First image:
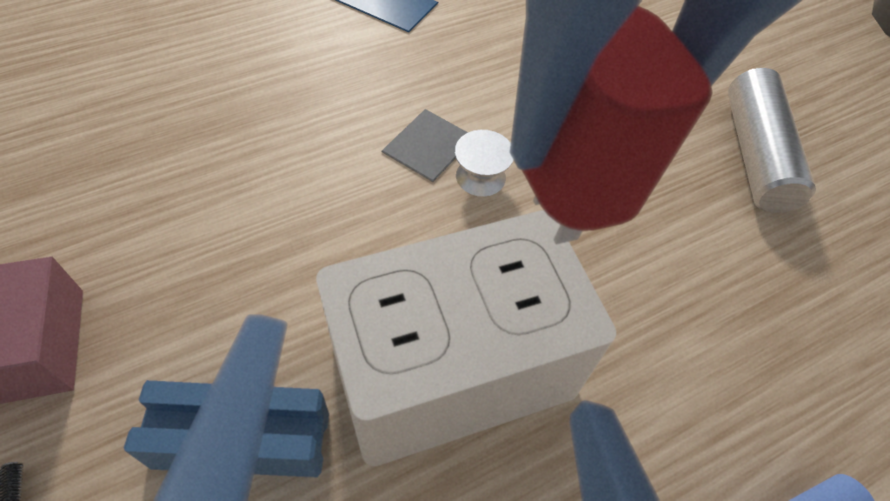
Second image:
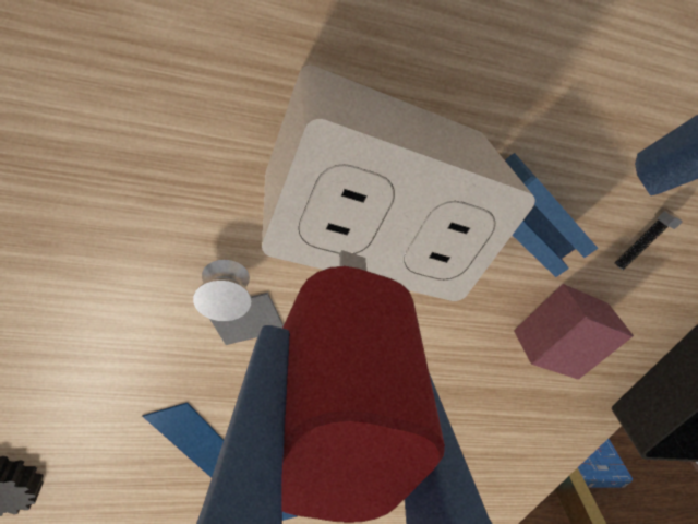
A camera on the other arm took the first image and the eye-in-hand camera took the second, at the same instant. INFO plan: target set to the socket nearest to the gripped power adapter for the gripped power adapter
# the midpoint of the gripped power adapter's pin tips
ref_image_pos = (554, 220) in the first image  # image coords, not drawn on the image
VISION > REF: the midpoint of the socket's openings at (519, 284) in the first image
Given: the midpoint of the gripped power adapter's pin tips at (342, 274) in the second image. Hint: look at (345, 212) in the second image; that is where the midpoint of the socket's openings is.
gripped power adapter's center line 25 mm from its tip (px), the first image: (586, 153)
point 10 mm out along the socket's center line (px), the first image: (525, 266)
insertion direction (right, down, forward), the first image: [-0.05, 0.54, 0.84]
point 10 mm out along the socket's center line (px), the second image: (349, 231)
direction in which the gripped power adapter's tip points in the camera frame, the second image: [-0.03, -0.60, 0.80]
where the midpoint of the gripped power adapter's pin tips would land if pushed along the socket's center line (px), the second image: (331, 208)
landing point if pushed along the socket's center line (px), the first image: (534, 280)

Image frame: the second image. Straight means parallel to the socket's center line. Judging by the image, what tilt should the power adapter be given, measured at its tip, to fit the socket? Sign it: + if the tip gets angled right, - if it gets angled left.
-4°

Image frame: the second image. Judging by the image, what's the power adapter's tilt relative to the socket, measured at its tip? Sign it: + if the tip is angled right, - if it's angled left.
4°

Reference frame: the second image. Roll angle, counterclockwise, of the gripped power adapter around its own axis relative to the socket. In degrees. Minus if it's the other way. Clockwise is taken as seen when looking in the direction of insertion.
0

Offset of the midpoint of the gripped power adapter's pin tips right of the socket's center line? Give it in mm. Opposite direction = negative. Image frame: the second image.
-4.0

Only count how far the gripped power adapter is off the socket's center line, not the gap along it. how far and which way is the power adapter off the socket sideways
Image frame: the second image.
4.0 mm left

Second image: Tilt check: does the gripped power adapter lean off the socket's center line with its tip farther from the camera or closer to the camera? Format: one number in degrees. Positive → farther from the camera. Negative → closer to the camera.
3

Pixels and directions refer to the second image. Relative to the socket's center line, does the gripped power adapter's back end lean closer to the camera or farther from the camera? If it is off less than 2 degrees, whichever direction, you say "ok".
closer

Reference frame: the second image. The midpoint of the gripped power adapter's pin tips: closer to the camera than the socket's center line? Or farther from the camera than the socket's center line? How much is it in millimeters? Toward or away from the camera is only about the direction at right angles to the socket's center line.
2.4 mm closer

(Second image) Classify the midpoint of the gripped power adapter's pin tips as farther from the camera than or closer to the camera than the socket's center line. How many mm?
2.4 mm closer

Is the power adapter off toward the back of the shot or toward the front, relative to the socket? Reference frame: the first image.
Toward the back

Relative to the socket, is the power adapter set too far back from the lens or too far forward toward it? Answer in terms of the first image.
Too far back from the lens, 2.9 mm.

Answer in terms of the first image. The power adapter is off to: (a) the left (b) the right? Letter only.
b

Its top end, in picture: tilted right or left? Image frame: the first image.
right
